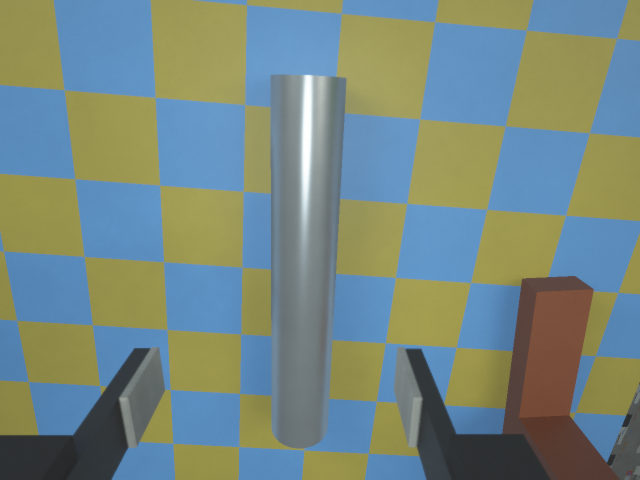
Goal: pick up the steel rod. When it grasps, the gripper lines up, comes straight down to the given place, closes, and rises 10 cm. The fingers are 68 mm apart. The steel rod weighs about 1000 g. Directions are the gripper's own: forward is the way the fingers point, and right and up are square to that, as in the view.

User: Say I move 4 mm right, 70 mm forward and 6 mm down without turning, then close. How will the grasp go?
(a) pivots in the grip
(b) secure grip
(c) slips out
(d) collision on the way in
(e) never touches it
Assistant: c
